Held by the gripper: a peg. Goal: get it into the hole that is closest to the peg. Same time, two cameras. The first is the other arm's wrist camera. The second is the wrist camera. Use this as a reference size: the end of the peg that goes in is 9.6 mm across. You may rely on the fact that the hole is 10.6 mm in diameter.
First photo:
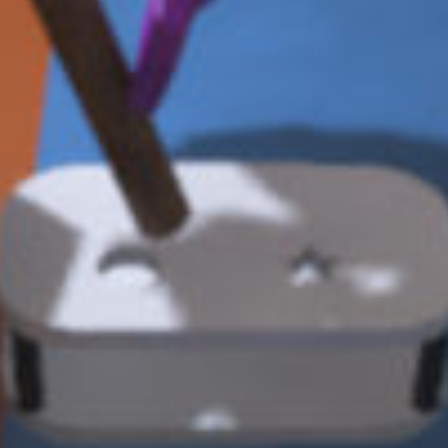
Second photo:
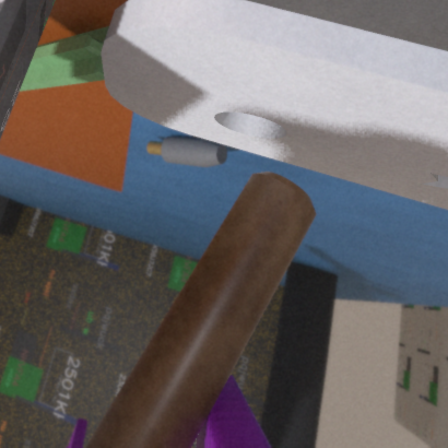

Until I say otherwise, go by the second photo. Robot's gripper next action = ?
Tilt the peg's rear end 18.8° to the right and 7.0° away from the viewer, pivoting on its tip. Shift the peg 6 mm to the left. Then slide it straight in.
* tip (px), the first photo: [166, 224]
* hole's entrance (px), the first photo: [128, 266]
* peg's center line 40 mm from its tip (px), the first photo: [76, 23]
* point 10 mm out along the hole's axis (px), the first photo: [127, 219]
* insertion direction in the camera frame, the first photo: [0.01, 0.66, 0.75]
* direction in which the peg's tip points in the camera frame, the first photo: [0.35, 0.66, 0.67]
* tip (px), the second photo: [286, 188]
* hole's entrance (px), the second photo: [249, 125]
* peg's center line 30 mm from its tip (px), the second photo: [163, 401]
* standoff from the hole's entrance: 8 mm
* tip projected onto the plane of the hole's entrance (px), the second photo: [295, 135]
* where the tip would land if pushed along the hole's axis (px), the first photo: [166, 260]
